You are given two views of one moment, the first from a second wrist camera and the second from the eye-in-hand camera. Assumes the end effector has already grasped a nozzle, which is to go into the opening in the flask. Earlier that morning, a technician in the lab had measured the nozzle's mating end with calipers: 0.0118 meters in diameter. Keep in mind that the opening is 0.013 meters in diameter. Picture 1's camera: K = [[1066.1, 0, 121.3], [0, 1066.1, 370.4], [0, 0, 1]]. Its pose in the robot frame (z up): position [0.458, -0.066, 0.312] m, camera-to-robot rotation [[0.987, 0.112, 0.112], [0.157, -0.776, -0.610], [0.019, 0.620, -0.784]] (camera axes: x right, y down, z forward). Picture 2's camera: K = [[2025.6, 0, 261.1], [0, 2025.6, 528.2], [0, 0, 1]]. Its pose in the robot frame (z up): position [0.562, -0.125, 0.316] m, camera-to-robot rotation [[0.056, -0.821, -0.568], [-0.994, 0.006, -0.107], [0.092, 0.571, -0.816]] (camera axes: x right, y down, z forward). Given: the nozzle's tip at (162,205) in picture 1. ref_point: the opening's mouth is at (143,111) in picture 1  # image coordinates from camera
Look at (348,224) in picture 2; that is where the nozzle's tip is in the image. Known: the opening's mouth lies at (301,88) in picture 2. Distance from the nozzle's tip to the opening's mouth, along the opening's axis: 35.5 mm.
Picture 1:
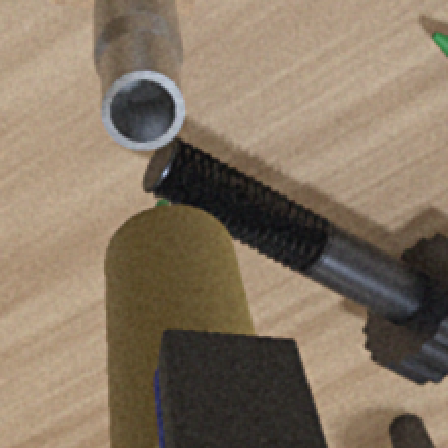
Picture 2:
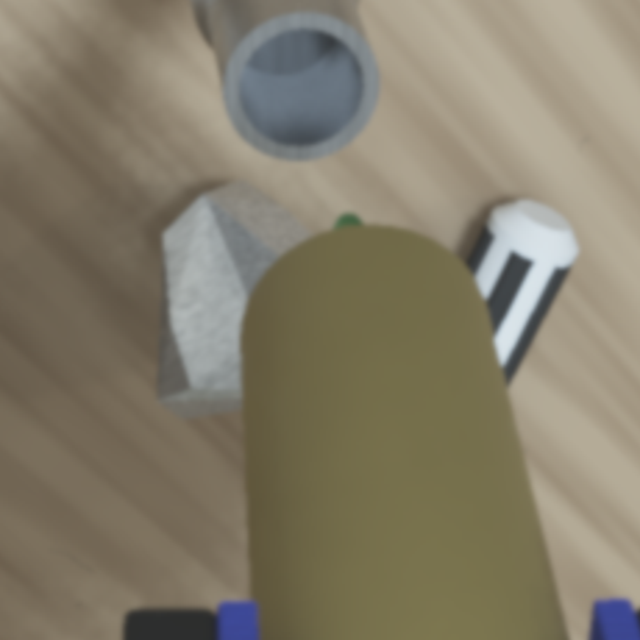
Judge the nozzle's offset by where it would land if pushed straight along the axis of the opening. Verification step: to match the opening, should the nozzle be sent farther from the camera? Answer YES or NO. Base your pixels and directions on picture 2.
YES

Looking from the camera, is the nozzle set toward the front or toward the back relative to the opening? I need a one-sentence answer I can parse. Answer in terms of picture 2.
It is set toward the front.

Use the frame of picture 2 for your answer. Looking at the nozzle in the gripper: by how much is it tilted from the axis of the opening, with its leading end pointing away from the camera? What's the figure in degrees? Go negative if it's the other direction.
1

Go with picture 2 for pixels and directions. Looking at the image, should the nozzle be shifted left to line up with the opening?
Yes

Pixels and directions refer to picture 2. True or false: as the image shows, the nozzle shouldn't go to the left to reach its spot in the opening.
False

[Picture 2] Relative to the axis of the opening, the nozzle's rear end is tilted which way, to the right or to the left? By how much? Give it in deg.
Left, 3 deg

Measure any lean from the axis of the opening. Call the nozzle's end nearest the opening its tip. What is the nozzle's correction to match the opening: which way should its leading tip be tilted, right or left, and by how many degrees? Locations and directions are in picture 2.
Left, 3 degrees
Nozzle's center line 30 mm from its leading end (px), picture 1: (174,296)
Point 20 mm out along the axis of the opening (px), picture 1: (146,159)
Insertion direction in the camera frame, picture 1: [-0.02, -0.62, 0.78]
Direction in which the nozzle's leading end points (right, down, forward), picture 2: [-0.03, -0.57, 0.82]
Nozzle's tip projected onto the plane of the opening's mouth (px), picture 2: (304,70)
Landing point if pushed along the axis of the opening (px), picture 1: (153,114)

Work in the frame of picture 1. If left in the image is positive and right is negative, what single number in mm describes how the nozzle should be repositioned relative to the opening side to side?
+1.9 mm

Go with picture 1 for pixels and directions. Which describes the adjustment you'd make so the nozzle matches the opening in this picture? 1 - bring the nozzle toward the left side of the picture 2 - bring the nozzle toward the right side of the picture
1
